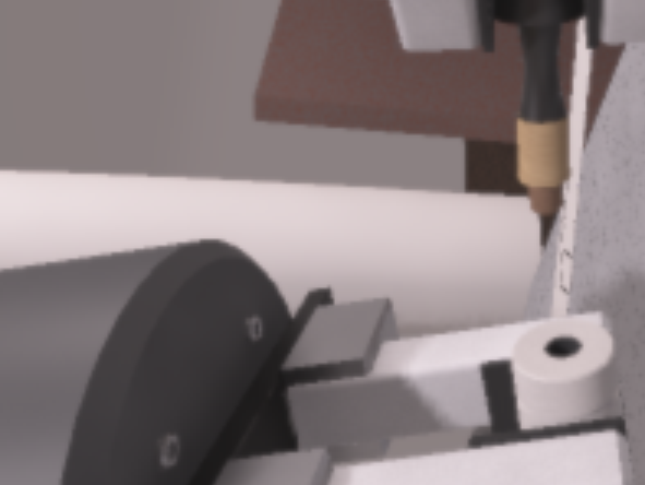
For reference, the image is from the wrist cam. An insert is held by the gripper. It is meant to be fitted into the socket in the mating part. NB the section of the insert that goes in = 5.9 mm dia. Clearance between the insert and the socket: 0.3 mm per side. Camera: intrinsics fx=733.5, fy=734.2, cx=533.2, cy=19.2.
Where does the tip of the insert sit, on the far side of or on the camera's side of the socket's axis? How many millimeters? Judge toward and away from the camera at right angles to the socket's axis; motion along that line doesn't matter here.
Far side, 3.5 mm
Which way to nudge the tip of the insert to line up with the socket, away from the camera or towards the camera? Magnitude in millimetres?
Towards, 3.5 mm
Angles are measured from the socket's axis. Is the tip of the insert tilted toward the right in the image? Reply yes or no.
no
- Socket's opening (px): [563, 346]
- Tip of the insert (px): [546, 207]
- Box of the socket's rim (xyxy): [545, 336, 580, 357]
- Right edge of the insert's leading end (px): [562, 206]
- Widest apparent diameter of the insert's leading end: 33 px
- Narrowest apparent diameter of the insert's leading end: 15 px
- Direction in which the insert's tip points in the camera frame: [0.04, 0.98, 0.20]
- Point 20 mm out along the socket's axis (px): [550, 241]
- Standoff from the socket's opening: 24.8 mm
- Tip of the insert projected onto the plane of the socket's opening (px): [561, 335]
